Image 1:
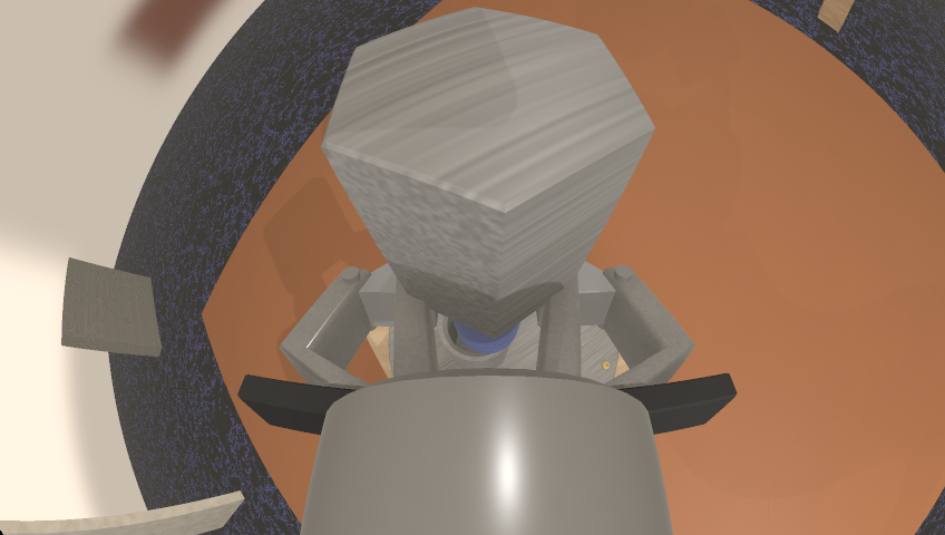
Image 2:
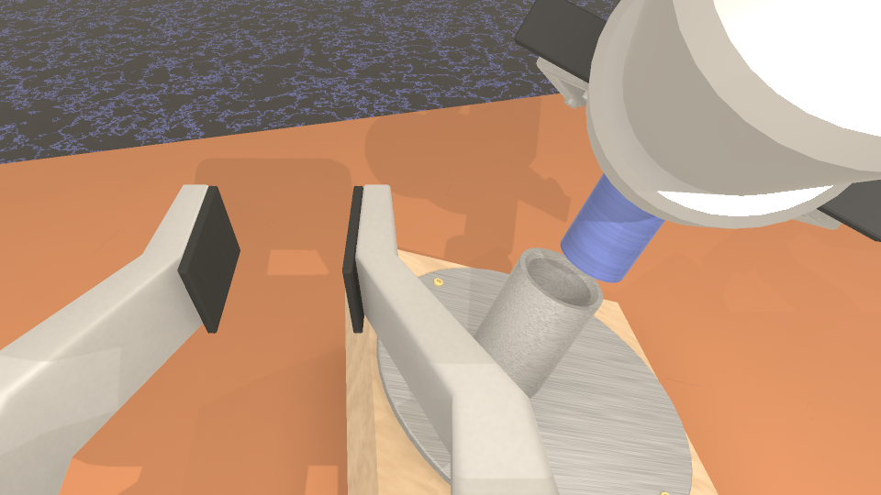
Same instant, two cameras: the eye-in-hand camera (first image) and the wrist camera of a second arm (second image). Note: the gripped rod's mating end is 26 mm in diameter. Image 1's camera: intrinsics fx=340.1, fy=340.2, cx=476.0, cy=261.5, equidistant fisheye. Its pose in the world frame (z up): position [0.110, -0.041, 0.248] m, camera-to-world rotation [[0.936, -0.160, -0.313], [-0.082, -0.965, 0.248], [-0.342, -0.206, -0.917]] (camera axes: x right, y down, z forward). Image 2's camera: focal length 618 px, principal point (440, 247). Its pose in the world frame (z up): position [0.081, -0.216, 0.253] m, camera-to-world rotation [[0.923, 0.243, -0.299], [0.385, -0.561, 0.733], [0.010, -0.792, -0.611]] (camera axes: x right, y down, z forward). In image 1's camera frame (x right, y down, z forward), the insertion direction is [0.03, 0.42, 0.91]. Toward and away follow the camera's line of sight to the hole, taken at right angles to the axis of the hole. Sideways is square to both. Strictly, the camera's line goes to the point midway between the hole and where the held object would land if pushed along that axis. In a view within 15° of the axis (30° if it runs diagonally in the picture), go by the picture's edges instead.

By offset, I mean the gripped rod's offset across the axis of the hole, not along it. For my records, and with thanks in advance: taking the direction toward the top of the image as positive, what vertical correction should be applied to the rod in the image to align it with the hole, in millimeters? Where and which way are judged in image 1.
+4.0 mm
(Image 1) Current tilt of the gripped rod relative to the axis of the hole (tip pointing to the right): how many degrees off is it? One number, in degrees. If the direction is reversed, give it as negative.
0
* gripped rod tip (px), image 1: (487, 323)
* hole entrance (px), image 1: (476, 323)
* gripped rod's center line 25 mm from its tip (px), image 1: (487, 304)
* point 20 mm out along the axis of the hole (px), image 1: (474, 311)
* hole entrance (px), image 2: (561, 277)
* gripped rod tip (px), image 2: (592, 258)
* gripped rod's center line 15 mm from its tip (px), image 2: (613, 226)
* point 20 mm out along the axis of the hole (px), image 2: (588, 237)
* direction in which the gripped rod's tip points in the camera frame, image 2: [-0.38, 0.76, 0.53]
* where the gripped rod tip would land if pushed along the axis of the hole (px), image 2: (571, 289)
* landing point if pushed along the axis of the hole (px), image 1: (487, 331)
